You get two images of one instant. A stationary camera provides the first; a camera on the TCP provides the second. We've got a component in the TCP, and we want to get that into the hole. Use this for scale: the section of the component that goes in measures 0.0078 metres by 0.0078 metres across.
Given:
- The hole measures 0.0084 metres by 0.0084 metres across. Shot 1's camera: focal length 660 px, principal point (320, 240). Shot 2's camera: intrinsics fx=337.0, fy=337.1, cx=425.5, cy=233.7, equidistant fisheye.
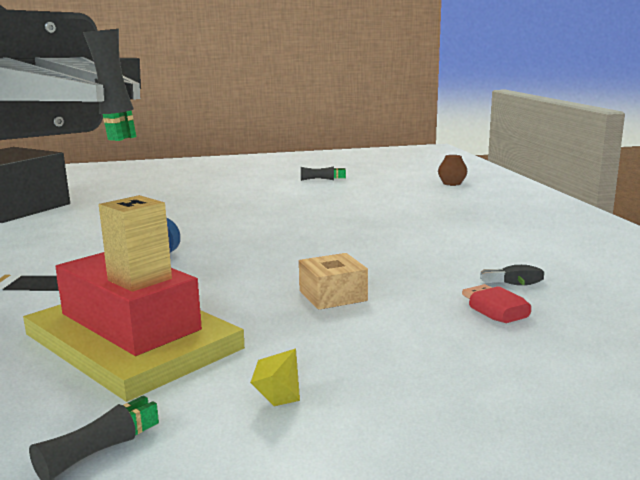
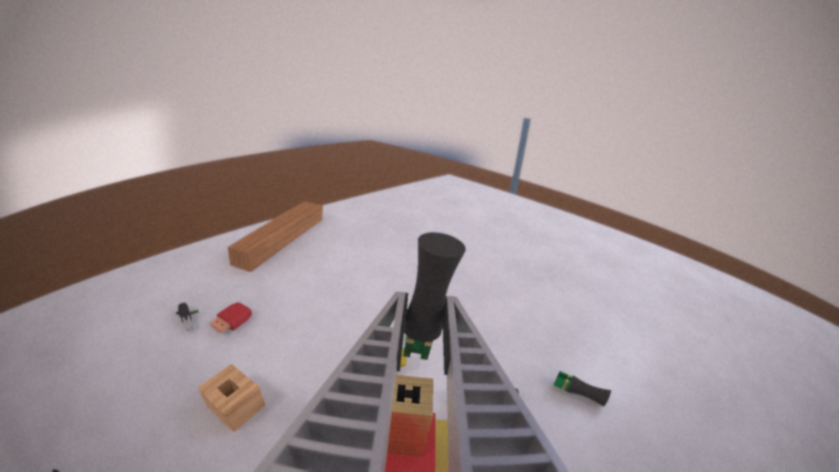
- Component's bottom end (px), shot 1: (122, 138)
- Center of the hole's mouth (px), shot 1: (131, 203)
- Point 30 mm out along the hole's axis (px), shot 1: (123, 126)
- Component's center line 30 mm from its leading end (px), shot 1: (106, 57)
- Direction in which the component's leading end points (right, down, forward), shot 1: [0.10, 0.94, 0.32]
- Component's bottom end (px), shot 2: (415, 349)
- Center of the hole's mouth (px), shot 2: (408, 393)
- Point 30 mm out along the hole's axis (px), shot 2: (417, 335)
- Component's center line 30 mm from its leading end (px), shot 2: (434, 274)
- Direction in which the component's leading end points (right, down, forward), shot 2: [-0.18, 0.87, 0.45]
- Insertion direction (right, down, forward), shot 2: [-0.12, 0.91, 0.41]
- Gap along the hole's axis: 0.0252 m
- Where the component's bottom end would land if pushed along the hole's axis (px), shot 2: (408, 397)
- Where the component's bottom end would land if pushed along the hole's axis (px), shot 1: (129, 202)
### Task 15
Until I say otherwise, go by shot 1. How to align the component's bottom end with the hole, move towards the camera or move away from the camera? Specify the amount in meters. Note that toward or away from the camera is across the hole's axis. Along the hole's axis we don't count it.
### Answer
Towards, 0.0013 m
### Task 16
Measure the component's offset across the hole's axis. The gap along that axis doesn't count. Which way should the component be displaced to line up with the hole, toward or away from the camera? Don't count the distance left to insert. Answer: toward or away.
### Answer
toward
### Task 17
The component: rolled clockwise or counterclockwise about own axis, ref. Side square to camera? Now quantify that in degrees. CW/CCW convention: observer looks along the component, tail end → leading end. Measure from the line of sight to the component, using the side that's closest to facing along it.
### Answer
Counterclockwise, 29.1°
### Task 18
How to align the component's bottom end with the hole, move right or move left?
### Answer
Right
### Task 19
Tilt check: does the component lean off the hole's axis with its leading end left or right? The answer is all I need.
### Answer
Right
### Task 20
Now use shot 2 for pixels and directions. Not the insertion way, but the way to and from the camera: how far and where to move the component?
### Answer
1.6 mm farther from the camera
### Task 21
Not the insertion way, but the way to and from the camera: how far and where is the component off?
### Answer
1.6 mm too close to the camera
